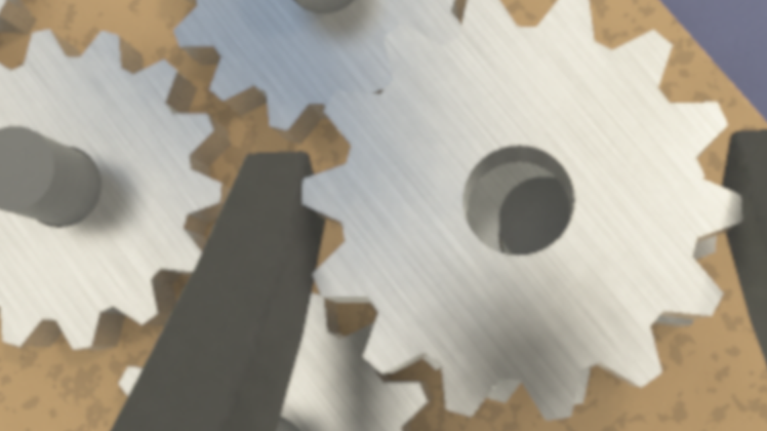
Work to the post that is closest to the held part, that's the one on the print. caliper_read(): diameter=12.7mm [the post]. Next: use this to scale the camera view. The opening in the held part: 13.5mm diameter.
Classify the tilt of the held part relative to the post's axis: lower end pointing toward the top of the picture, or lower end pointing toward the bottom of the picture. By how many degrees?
0°
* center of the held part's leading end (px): (518, 213)
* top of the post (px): (544, 221)
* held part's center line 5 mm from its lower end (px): (518, 206)
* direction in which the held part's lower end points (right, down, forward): [0.06, 0.10, 0.99]
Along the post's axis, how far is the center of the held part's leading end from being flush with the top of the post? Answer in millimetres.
Unclear when looking along the axis: about 0 to 12 mm. A look from the side would settle it.
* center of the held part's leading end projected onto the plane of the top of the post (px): (518, 222)
